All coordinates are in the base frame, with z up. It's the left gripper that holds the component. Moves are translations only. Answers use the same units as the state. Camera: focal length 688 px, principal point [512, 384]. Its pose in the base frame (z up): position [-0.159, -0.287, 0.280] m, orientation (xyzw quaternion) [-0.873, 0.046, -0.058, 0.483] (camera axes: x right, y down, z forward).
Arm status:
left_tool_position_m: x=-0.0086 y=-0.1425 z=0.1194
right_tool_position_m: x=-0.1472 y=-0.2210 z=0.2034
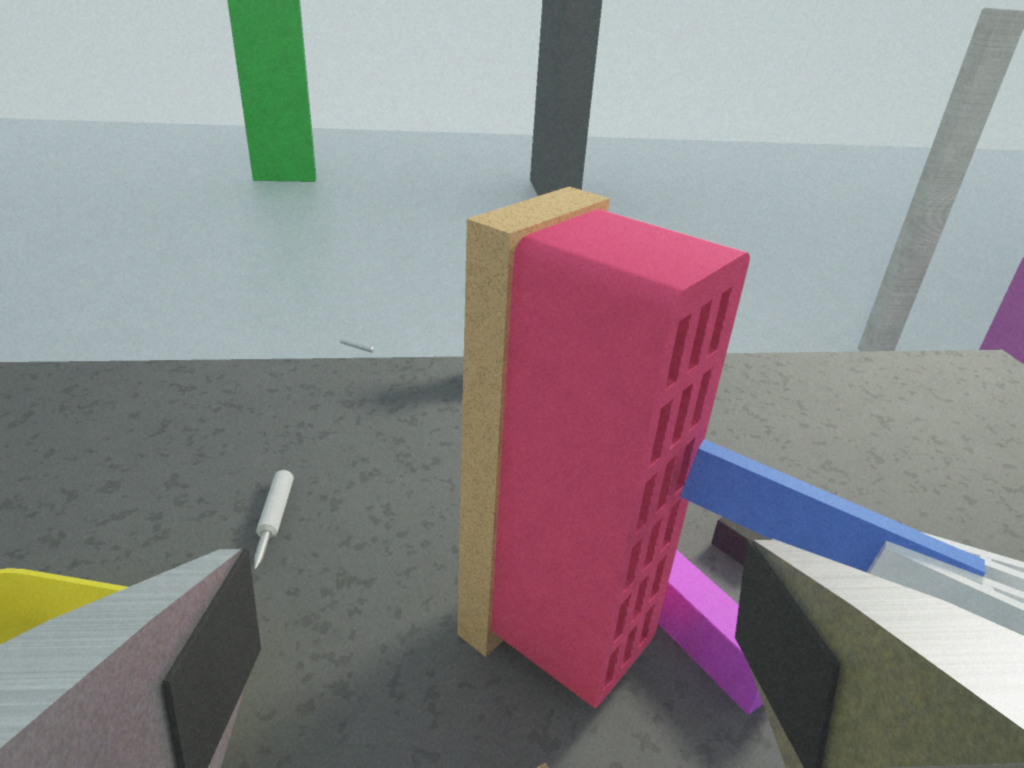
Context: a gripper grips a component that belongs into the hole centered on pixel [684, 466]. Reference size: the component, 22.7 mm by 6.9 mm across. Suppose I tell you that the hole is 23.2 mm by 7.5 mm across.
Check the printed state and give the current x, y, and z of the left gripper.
x=-0.0086 y=-0.1425 z=0.1194
